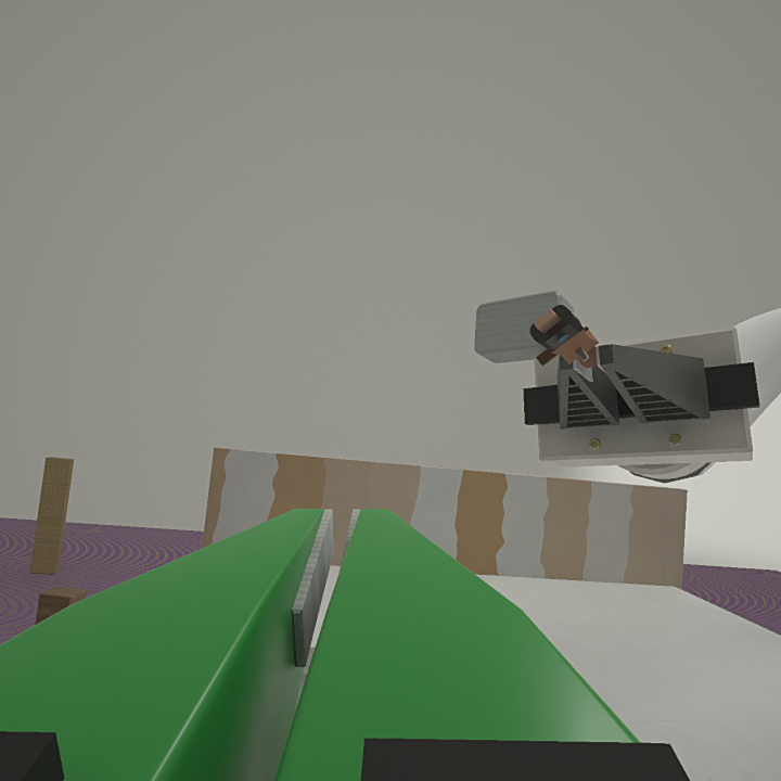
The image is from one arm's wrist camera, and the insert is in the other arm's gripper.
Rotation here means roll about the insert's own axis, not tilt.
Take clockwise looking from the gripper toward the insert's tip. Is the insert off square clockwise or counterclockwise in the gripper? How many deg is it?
30° clockwise
